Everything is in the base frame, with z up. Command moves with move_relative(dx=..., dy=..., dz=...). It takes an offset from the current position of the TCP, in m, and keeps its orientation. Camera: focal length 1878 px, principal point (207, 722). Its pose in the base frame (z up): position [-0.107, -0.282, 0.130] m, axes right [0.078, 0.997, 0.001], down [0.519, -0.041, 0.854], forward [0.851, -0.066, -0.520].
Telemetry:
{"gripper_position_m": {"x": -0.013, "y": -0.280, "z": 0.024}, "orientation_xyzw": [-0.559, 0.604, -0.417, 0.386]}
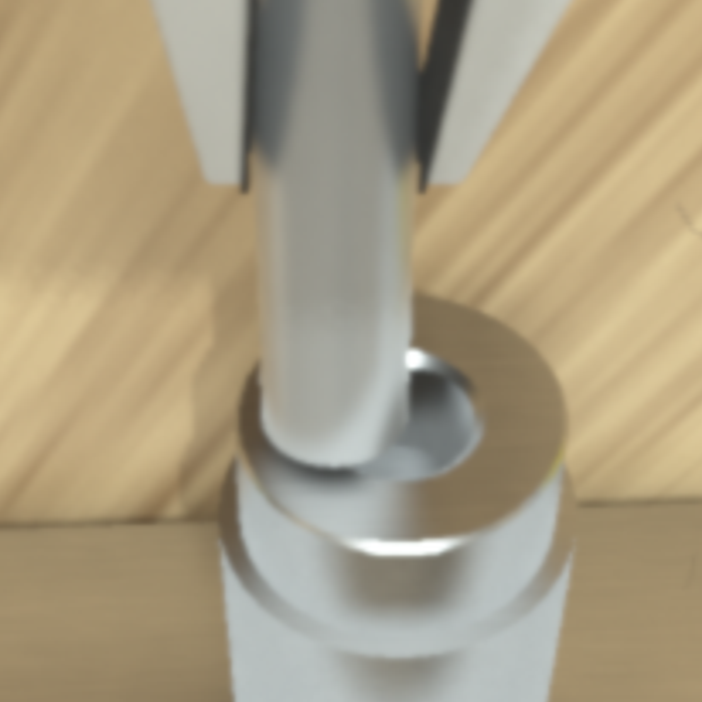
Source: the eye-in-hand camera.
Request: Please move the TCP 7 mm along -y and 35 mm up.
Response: move_relative(dx=0.000, dy=-0.007, dz=0.035)

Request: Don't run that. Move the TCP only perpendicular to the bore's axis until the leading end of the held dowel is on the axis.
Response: move_relative(dx=0.000, dy=0.005, dz=-0.001)
